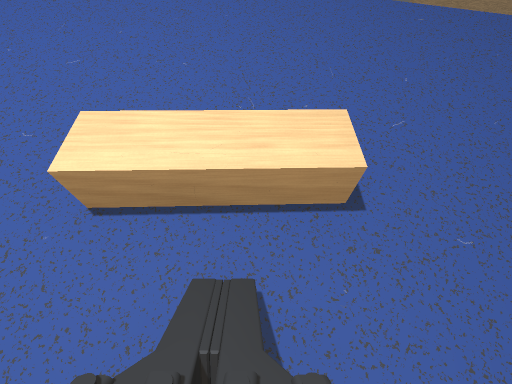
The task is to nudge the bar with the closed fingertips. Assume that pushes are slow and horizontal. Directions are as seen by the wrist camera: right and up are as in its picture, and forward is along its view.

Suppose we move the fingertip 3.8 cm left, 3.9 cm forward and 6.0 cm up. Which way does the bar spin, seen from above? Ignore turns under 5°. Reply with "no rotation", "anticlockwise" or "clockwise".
clockwise

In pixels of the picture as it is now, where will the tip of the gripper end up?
(160, 149)

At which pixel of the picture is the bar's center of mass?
(217, 158)

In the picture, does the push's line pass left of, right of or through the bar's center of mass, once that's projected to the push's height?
Left of it

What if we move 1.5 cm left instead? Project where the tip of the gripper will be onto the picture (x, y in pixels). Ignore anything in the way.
(183, 295)
